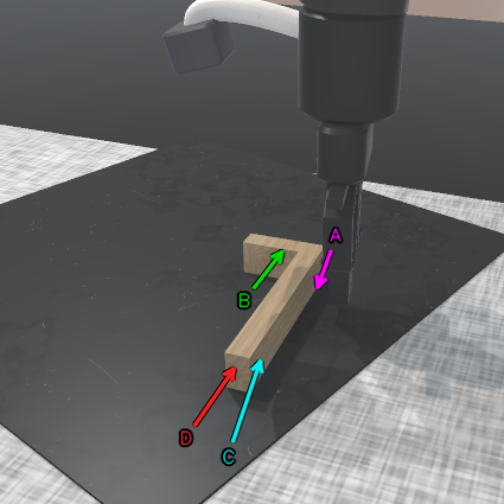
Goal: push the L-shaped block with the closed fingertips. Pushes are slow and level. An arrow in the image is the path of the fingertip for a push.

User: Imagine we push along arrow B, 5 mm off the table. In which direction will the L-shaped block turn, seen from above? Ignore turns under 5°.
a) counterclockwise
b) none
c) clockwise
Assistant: c
